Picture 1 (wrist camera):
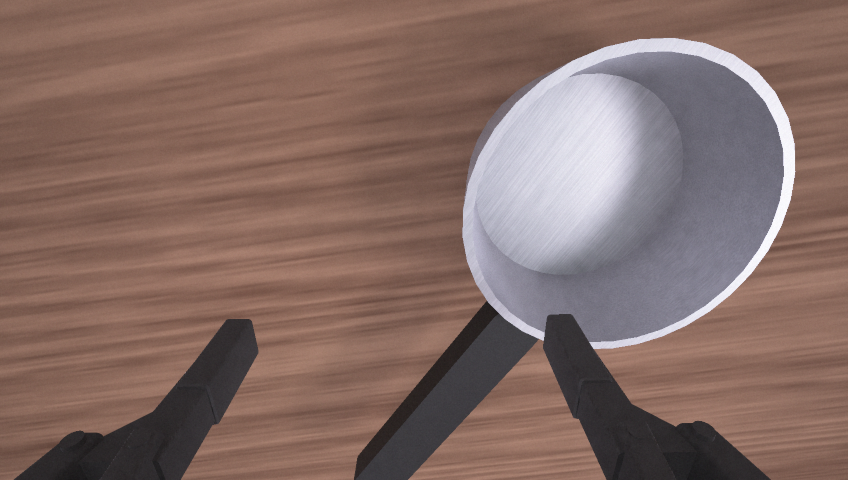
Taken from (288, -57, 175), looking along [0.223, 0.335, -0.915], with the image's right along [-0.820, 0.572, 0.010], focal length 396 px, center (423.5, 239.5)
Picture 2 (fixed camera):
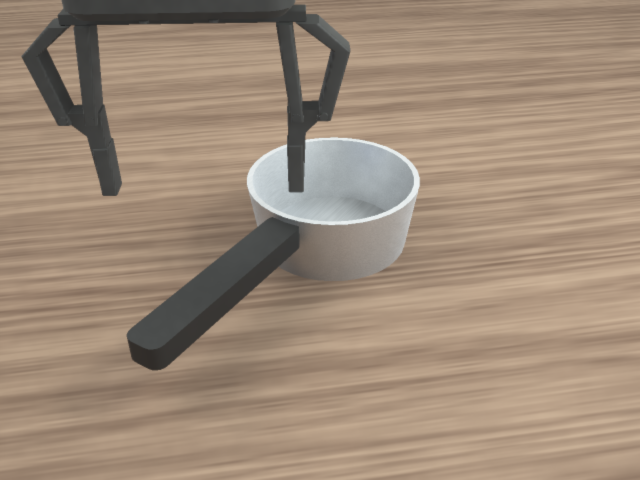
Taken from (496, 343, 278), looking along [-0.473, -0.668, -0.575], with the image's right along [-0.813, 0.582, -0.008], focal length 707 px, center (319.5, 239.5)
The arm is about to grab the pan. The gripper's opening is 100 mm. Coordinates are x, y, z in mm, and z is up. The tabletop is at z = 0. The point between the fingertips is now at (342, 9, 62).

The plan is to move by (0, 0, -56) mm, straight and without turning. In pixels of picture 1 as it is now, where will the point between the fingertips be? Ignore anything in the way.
(405, 261)

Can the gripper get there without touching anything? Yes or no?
No
